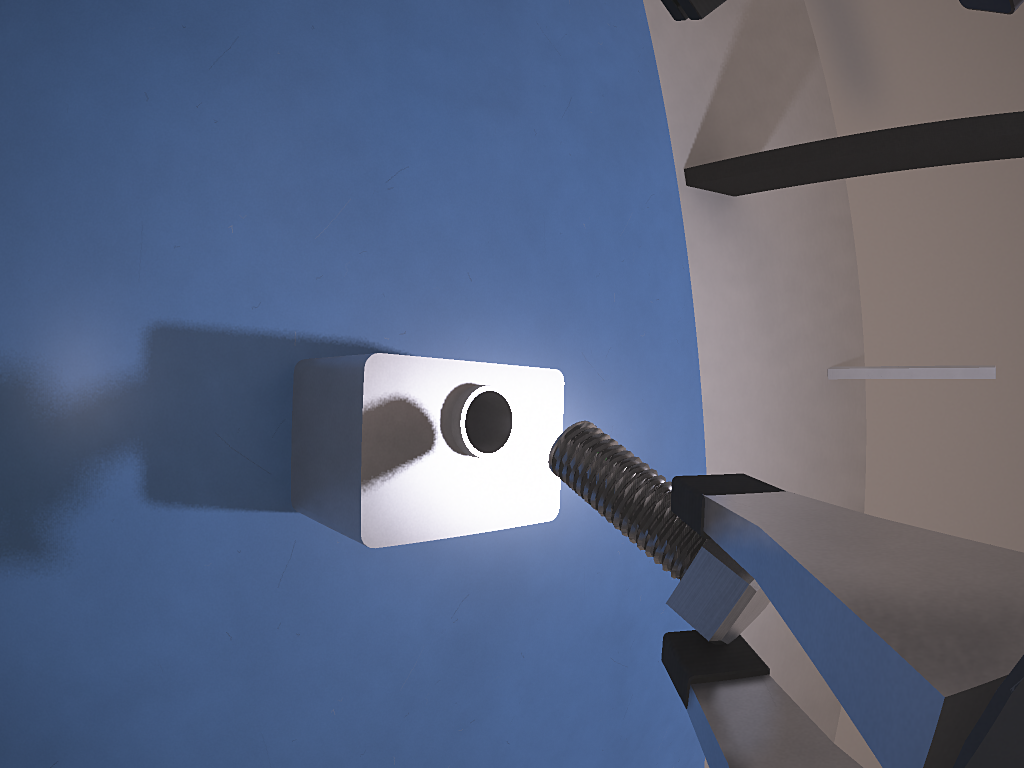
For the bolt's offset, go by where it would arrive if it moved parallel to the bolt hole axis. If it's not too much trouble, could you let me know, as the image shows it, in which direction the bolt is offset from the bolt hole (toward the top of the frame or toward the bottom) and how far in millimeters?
Toward the bottom of the frame, 5.4 mm

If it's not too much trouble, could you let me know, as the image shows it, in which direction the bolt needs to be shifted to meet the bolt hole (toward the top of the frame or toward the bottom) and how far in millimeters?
Toward the top of the frame, 5.4 mm

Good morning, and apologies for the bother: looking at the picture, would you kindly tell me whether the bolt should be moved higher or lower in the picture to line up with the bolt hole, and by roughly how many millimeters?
Higher, by 5.4 mm

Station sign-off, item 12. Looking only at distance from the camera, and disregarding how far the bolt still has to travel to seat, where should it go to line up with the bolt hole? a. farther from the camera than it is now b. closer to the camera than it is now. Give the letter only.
b

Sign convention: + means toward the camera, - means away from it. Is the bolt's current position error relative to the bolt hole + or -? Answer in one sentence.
The error is -.

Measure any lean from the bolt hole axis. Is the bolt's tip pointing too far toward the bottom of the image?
No

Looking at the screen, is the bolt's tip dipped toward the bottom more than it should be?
No

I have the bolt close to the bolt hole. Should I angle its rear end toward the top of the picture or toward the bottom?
Top
